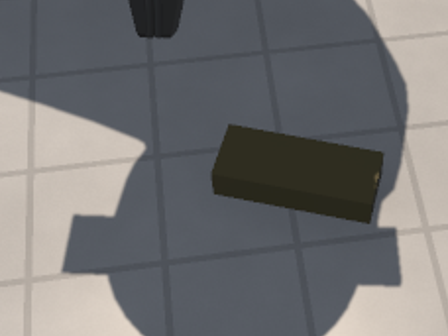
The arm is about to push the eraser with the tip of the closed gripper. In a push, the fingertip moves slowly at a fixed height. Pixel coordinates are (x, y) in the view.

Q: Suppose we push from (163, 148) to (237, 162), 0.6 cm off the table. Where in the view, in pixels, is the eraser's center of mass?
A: (298, 173)

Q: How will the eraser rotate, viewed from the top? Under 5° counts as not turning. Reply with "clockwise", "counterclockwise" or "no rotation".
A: no rotation
